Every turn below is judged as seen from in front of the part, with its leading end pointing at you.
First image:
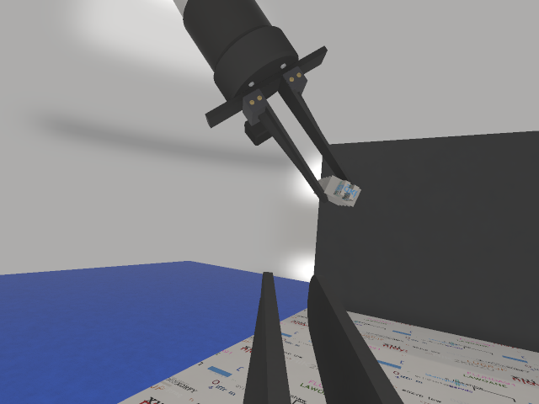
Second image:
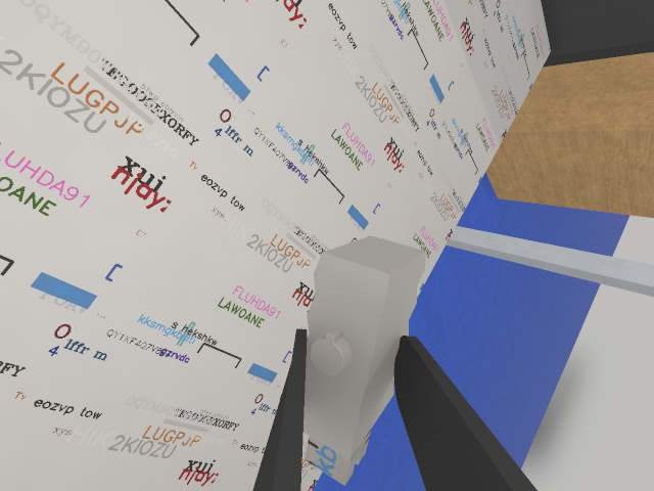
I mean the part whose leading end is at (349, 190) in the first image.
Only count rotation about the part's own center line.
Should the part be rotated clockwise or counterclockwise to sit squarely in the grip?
Clockwise
